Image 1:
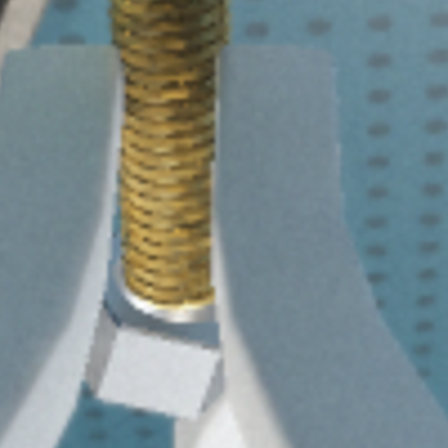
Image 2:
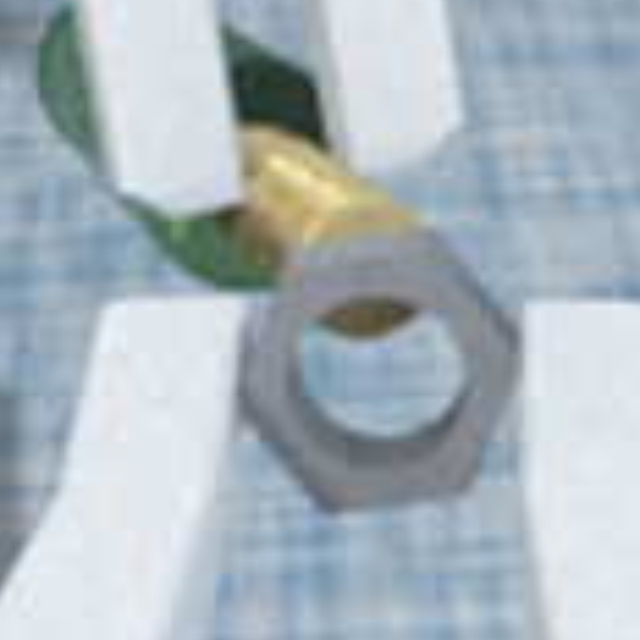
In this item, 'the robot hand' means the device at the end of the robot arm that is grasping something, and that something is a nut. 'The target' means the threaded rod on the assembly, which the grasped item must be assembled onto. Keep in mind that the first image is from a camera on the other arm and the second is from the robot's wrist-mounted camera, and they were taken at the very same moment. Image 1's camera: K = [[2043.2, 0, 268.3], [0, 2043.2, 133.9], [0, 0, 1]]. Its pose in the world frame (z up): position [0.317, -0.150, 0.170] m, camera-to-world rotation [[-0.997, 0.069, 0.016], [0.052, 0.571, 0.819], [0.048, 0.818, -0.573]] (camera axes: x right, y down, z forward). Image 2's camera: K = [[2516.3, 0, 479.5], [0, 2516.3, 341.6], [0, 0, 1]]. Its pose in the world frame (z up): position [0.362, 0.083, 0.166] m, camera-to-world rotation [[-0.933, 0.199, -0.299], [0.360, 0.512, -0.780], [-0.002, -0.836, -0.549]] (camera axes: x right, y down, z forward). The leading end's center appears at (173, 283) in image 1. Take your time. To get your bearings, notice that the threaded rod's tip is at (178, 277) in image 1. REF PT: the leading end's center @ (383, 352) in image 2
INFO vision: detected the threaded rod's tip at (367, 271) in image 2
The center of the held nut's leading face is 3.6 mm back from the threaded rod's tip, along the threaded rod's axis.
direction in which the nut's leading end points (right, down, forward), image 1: [0.28, -0.81, -0.52]
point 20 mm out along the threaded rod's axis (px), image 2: (470, 356)
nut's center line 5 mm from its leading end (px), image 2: (378, 375)
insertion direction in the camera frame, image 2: [-0.28, -0.22, 0.93]
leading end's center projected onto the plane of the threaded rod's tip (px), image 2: (367, 338)
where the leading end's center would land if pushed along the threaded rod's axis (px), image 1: (171, 245)

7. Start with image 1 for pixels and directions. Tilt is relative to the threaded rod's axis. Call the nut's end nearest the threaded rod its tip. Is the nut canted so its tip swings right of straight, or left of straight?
Right

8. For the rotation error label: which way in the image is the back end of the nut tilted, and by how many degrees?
Left, 16.6°

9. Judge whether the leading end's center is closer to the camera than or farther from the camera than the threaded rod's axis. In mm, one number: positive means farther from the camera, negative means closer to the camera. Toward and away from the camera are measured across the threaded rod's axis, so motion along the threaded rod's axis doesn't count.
+4

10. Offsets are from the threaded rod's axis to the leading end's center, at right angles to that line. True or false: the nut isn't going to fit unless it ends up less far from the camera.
True

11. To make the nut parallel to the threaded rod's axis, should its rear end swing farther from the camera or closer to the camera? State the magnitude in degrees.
farther, 2.0°
